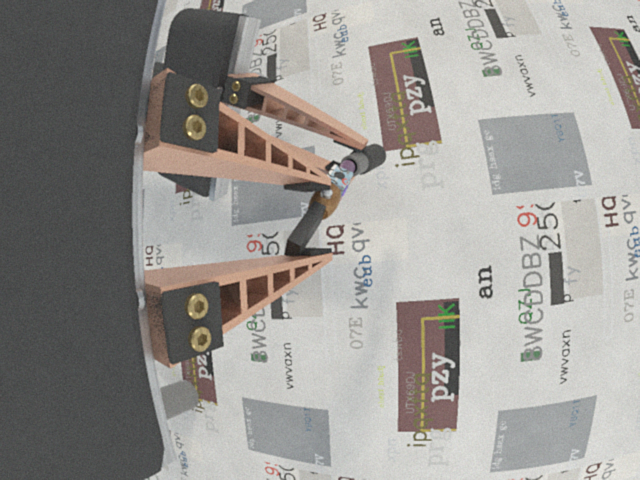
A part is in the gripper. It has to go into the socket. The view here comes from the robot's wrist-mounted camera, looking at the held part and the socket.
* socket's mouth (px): [350, 166]
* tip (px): [348, 166]
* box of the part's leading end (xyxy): [341, 159, 355, 172]
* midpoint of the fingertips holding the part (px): [318, 219]
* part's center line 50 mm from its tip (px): [308, 225]
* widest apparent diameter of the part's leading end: 14 px
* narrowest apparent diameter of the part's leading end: 11 px
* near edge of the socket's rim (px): [356, 163]
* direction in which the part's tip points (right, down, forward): [0.41, -0.65, 0.64]
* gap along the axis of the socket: 4 mm
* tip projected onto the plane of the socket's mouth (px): [351, 164]
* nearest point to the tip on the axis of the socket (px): [347, 167]
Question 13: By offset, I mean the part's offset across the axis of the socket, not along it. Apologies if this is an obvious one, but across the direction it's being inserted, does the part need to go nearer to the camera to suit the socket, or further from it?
further
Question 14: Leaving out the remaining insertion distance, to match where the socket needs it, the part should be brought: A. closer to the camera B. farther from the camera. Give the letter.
B
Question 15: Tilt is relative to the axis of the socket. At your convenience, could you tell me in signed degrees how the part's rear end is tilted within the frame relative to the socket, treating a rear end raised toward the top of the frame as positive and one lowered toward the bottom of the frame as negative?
-19°
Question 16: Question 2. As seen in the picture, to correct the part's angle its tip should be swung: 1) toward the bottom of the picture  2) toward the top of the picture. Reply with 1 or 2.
1
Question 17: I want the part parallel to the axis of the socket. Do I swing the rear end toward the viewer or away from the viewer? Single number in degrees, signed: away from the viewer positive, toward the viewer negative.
-6
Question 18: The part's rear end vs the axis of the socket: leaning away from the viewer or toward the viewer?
away
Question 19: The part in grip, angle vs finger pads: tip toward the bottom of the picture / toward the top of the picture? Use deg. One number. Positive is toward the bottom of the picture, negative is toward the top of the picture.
-39
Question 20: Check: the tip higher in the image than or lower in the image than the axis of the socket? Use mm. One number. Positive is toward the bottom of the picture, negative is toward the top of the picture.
0
